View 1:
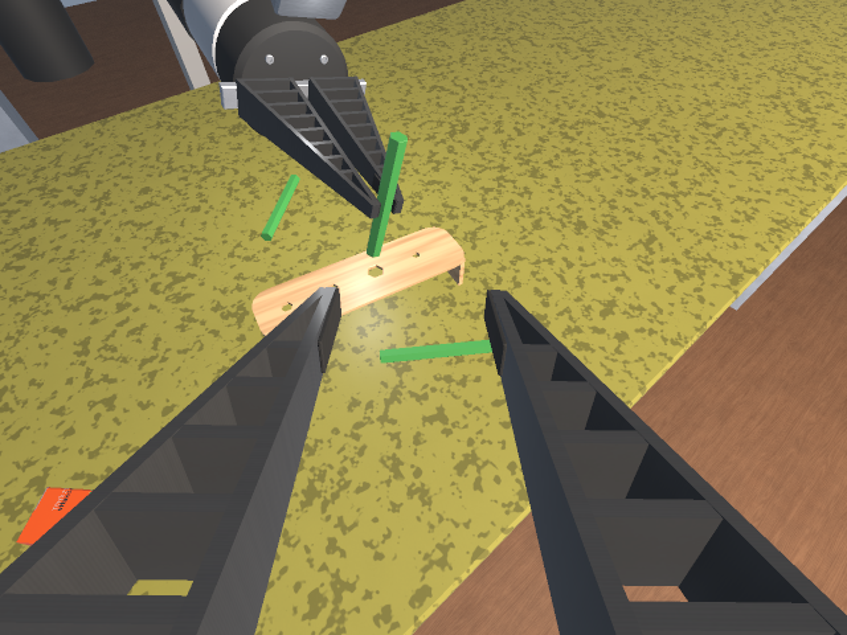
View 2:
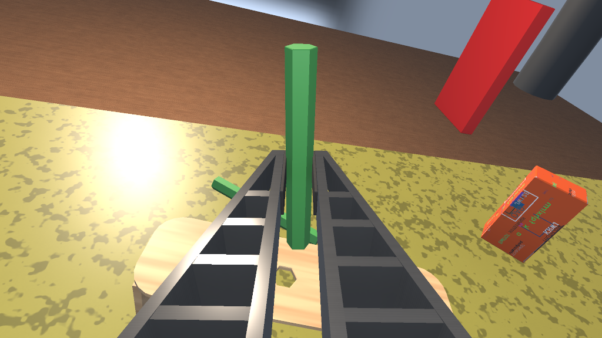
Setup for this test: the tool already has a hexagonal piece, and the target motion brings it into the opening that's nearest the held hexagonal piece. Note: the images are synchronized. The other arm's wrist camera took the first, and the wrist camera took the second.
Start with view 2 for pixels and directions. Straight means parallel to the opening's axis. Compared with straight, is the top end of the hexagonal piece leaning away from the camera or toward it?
Away

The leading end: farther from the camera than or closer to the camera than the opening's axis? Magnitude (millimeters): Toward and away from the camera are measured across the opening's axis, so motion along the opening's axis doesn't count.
3.2 mm farther

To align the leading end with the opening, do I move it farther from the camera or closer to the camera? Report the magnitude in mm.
3.2 mm closer
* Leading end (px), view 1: (373, 252)
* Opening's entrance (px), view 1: (375, 271)
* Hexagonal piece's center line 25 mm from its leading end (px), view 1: (380, 219)
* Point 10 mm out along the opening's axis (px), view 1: (373, 259)
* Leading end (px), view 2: (298, 242)
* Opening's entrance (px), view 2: (284, 276)
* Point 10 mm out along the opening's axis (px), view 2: (290, 262)
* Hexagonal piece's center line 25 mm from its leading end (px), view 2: (299, 190)
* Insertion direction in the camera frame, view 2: [-0.24, 0.77, 0.60]
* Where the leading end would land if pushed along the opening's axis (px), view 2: (287, 270)
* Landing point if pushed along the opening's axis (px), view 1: (376, 274)
